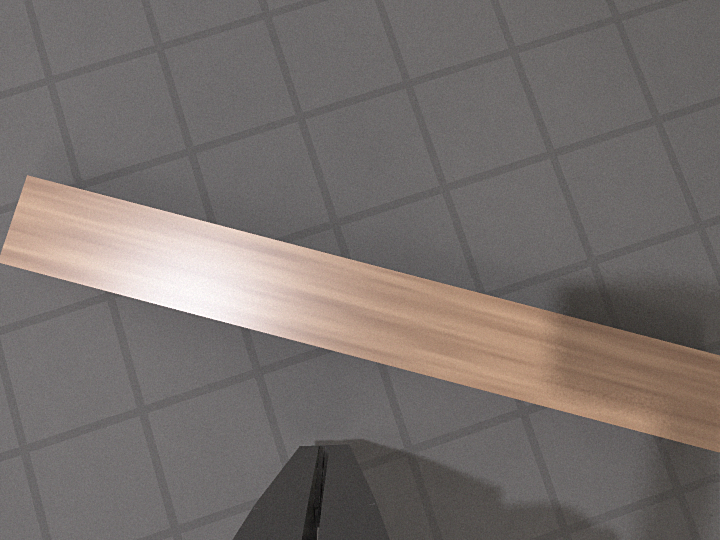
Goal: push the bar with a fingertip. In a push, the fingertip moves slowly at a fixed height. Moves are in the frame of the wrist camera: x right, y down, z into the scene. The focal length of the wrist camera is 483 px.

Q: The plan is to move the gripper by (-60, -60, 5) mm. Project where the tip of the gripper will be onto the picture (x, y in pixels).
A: (122, 244)

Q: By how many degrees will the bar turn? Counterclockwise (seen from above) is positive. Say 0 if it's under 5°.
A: -8
